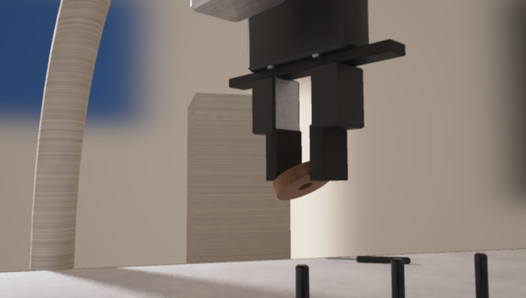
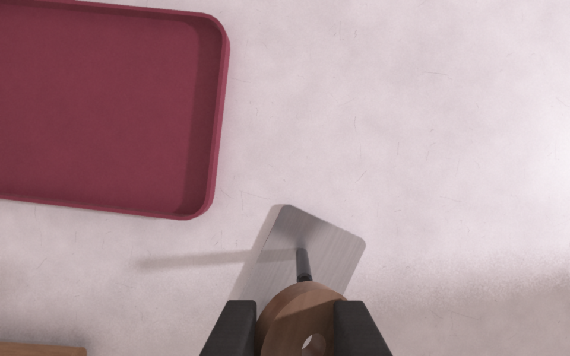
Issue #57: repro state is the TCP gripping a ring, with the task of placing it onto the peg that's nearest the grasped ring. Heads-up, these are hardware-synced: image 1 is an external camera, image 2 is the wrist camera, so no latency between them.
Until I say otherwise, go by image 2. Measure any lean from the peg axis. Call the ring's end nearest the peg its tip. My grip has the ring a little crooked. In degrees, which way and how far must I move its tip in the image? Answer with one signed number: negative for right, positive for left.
-29°
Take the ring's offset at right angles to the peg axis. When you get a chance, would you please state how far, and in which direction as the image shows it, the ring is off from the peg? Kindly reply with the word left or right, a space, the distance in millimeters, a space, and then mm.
left 3.0 mm
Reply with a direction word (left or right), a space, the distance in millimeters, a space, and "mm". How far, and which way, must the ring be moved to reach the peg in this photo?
right 3.0 mm
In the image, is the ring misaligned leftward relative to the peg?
Yes
